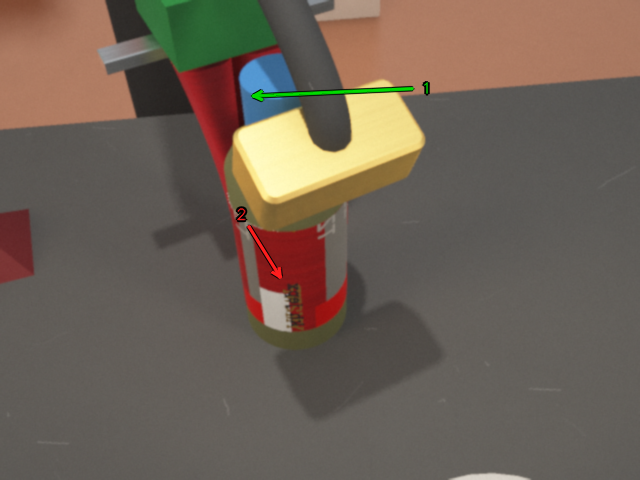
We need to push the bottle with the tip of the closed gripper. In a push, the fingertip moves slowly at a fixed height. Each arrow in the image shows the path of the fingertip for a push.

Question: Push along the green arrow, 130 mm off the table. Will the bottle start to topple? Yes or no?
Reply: Yes
